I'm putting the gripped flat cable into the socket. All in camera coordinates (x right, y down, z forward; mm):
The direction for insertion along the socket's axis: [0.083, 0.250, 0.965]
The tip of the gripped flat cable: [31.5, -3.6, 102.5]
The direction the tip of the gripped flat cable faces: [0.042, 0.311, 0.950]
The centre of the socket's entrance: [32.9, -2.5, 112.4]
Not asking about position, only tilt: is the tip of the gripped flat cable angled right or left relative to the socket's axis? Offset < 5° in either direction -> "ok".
ok
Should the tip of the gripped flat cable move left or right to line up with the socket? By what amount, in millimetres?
Right, 0.6 mm
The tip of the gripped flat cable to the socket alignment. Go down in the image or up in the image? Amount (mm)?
Up, 1.4 mm
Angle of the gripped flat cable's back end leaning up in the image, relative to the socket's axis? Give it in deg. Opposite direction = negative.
4
